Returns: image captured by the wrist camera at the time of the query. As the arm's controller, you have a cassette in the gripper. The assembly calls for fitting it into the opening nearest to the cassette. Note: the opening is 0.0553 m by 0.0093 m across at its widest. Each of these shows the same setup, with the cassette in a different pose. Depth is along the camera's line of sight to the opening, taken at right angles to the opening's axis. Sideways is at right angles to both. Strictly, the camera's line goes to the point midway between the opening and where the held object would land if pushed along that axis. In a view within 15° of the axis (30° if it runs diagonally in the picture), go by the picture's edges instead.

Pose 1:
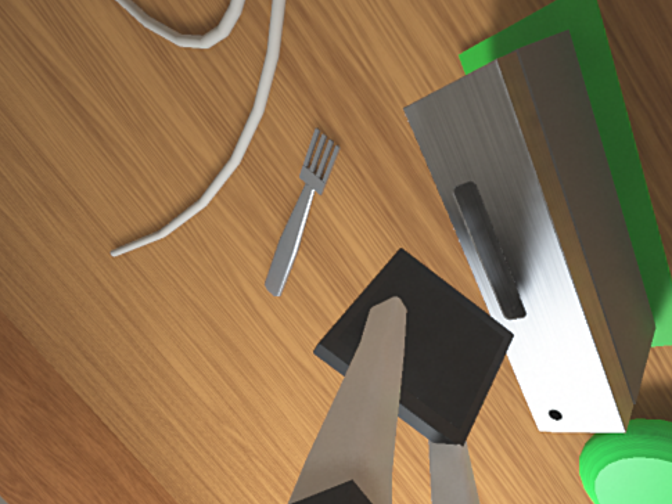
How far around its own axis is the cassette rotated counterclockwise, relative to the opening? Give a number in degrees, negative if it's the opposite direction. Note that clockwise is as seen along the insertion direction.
30
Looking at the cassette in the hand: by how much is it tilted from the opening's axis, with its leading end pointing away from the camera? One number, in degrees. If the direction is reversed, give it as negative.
-3
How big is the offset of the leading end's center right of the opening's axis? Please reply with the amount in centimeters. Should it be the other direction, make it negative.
0.00
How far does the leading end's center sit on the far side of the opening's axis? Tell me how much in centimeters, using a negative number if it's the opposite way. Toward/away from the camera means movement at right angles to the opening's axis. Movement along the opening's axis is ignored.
1.45
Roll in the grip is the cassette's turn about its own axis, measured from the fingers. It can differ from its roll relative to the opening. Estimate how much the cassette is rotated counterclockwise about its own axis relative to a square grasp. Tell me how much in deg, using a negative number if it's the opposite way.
30

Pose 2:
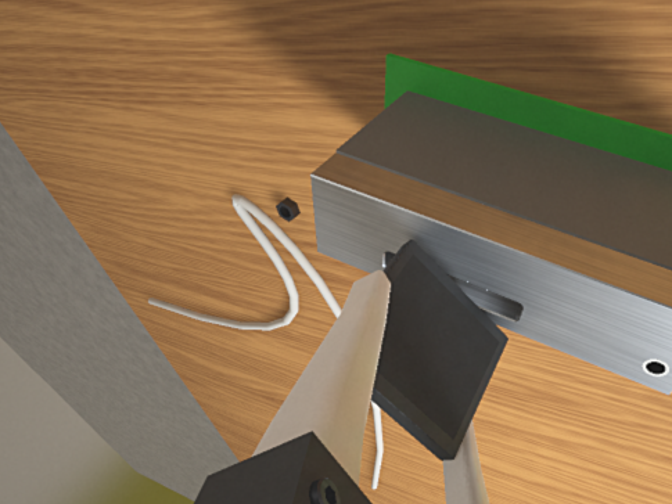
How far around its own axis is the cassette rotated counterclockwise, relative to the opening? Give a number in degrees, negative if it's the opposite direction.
-36
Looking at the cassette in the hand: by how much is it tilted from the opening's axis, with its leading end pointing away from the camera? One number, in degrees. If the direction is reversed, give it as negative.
-2
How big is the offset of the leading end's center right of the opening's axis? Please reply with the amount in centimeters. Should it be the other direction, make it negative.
0.37
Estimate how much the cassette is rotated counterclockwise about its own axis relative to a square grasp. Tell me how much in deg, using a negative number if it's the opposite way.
16

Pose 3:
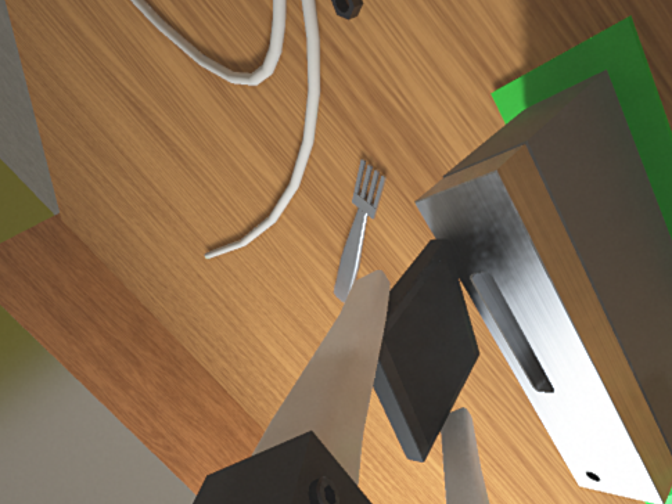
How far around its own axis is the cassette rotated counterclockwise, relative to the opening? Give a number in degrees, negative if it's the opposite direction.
-17
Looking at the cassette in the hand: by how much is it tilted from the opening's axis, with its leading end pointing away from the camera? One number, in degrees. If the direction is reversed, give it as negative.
9
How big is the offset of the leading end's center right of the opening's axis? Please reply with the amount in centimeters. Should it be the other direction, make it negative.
-2.43
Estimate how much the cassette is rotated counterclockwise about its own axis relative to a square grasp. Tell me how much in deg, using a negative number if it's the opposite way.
-13

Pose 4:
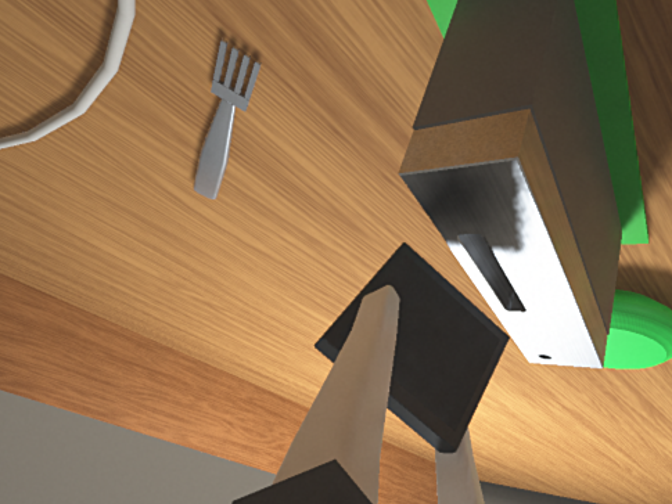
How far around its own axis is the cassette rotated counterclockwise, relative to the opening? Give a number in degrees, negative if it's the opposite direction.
36
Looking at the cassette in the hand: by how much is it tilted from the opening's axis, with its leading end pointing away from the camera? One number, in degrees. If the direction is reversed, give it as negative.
22
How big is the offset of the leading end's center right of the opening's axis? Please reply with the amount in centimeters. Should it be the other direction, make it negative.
-1.37
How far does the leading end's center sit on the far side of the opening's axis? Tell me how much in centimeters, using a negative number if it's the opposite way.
-0.06
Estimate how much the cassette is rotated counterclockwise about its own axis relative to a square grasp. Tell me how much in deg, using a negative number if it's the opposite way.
24

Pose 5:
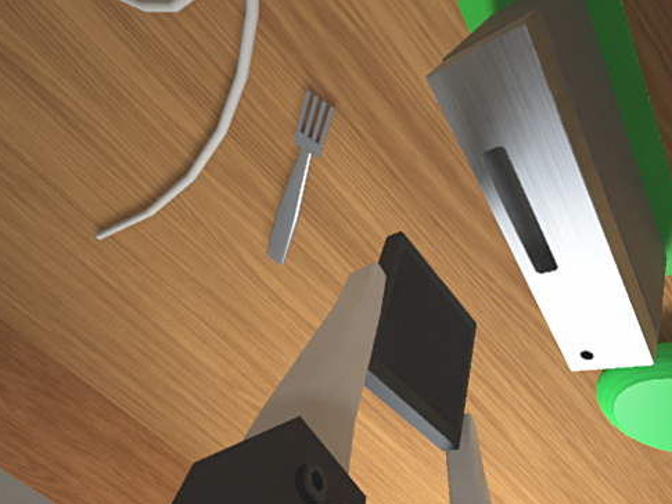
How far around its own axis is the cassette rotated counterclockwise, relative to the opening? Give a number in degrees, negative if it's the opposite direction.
0
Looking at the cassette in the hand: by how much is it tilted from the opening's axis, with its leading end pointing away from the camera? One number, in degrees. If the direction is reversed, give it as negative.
-2
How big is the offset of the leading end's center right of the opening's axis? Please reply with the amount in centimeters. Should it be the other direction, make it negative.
-1.63
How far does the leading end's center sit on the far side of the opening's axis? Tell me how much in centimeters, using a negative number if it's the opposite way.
1.99
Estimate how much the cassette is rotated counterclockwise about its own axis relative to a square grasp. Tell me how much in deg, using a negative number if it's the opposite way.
1

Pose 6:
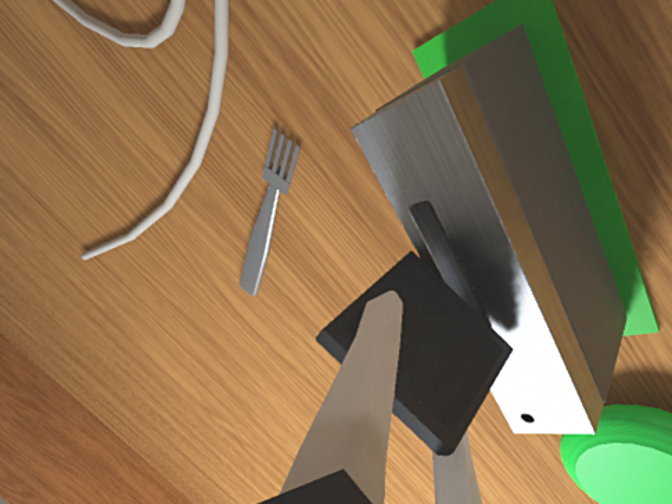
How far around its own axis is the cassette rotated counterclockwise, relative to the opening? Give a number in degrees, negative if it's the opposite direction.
27
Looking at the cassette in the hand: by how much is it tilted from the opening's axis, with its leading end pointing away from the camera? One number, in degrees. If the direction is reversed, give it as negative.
3
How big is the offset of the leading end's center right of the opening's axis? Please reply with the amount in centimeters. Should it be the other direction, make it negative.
0.90
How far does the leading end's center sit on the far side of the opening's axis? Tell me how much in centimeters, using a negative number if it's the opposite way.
0.89
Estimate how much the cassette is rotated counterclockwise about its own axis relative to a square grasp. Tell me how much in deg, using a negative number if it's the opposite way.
27

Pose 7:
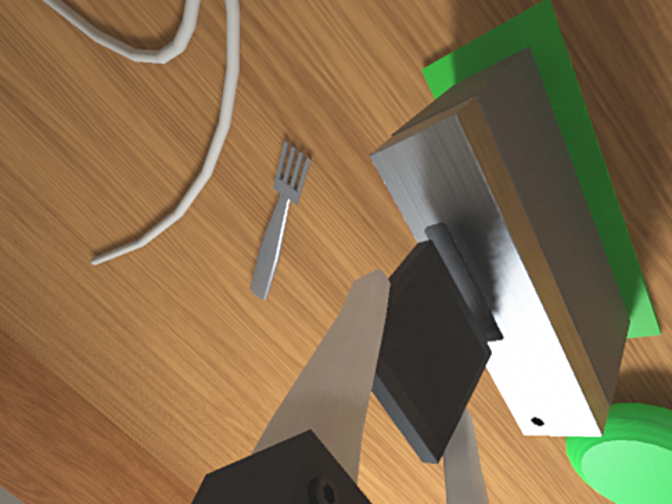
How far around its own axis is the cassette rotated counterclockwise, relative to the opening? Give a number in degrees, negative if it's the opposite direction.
0
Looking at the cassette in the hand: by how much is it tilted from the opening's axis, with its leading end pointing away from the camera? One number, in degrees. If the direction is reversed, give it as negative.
0
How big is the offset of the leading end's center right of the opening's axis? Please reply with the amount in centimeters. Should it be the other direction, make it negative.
0.00
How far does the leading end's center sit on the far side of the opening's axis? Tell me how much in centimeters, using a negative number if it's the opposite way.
0.00
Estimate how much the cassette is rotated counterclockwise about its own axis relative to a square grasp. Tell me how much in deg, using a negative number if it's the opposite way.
0

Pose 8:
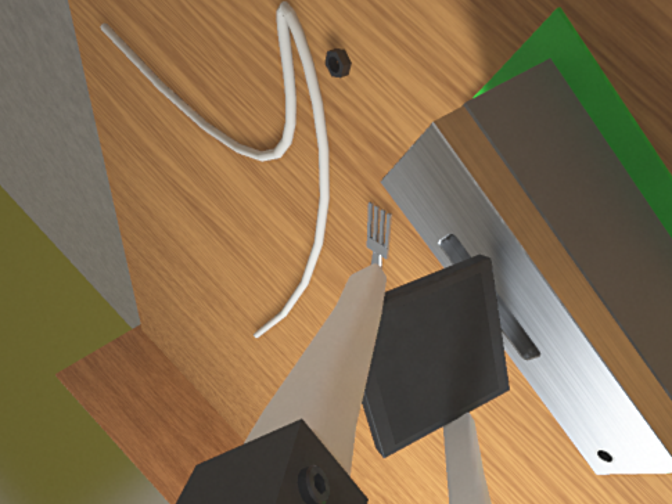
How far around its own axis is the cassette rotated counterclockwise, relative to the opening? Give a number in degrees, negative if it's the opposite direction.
-28
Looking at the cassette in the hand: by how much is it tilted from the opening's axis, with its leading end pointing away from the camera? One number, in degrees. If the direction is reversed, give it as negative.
-10
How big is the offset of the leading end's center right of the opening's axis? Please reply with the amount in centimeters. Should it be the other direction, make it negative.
0.82
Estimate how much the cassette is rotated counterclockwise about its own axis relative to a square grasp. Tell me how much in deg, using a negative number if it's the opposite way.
-6
